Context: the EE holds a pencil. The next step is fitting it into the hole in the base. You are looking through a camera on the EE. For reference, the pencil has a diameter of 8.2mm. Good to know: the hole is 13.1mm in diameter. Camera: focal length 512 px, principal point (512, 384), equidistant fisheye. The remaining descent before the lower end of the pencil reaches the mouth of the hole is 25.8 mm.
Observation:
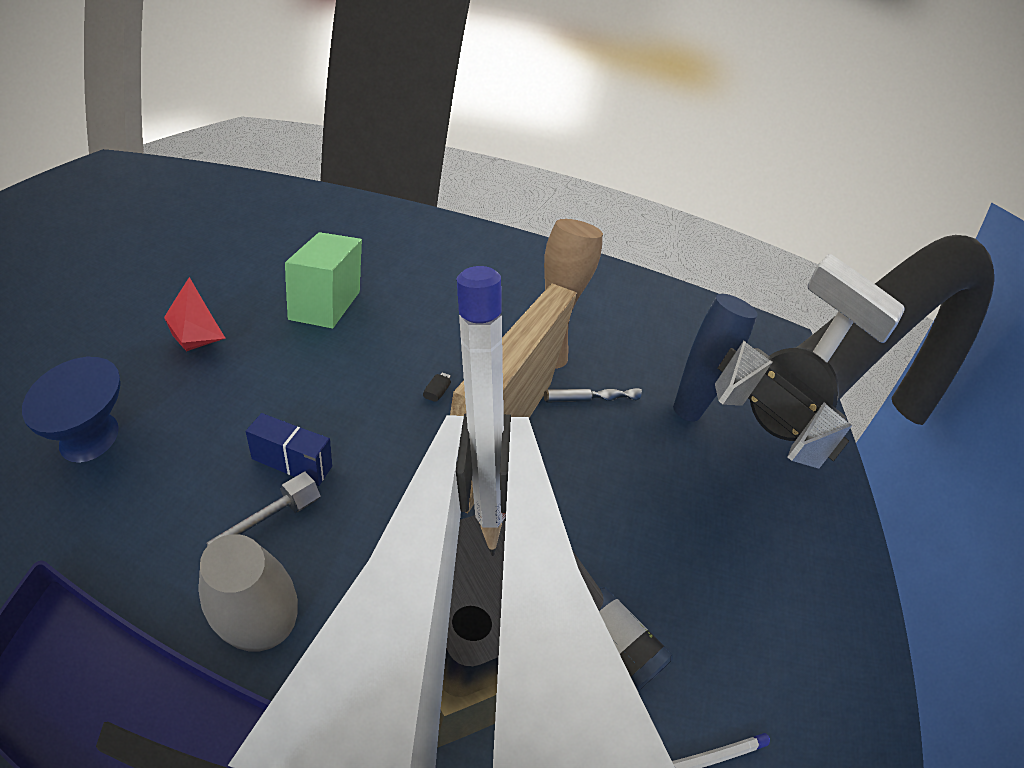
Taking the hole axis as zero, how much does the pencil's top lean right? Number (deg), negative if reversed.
-10.6
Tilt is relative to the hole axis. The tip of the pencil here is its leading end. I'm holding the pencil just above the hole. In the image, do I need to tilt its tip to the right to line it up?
No
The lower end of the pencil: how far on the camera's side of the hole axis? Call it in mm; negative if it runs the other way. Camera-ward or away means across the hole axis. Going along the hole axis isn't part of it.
-11.4
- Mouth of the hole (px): (472, 623)
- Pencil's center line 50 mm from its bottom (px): (485, 432)
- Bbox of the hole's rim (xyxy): [452, 605, 491, 641]
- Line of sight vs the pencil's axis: 33.3°
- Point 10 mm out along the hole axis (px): (476, 609)
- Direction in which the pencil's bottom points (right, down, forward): [0.00, 0.79, 0.61]
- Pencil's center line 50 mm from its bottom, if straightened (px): (527, 436)
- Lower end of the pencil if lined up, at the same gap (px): (483, 585)
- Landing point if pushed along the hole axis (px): (480, 594)
